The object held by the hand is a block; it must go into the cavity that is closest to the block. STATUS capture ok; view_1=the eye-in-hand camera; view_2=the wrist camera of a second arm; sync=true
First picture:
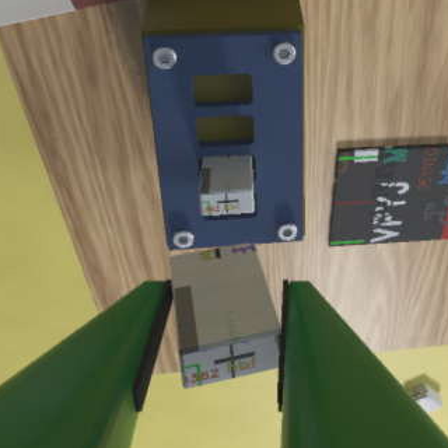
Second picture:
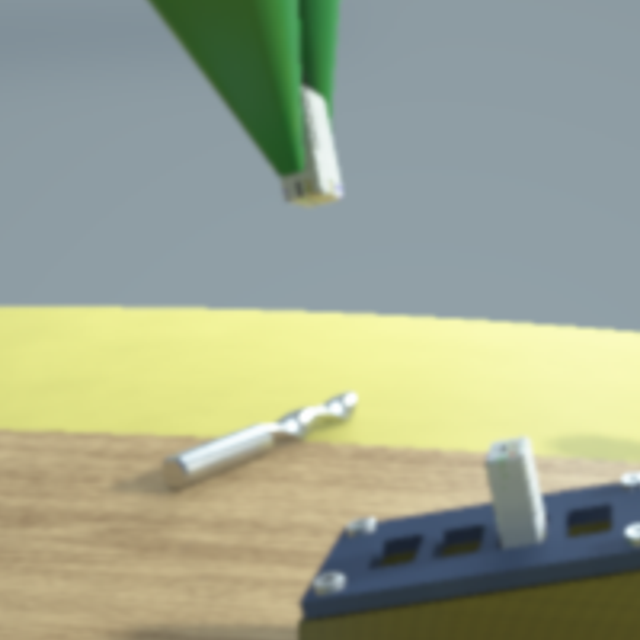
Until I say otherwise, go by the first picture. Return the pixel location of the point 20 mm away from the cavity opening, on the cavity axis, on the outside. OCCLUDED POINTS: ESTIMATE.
(221, 120)

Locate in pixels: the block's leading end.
(214, 264)

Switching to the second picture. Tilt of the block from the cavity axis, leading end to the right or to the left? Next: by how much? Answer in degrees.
2.4 degrees left

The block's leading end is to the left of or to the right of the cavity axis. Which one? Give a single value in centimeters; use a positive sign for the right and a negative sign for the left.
+0.08

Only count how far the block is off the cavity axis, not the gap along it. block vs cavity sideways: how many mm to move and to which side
0.8 mm, left

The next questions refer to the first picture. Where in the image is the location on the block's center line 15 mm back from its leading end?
(225, 323)

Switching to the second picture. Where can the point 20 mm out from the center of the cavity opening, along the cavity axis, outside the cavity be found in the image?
(375, 466)

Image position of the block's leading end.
(314, 200)

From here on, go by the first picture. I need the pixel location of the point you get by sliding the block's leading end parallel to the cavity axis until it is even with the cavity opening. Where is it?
(221, 93)

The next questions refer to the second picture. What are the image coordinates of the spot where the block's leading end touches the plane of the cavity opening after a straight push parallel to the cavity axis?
(400, 551)

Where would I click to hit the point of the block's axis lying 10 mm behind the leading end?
(305, 154)

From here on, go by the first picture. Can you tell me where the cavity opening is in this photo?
(222, 90)

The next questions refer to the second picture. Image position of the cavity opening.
(396, 551)

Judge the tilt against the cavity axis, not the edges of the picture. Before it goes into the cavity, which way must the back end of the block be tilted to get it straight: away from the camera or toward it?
The back end must be tilted 8.7° toward the camera.

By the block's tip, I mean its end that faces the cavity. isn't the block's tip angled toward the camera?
yes

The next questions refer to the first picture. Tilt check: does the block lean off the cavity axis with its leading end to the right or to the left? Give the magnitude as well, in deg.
9.0 degrees left

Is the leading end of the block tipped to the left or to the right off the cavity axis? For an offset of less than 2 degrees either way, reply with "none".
Left
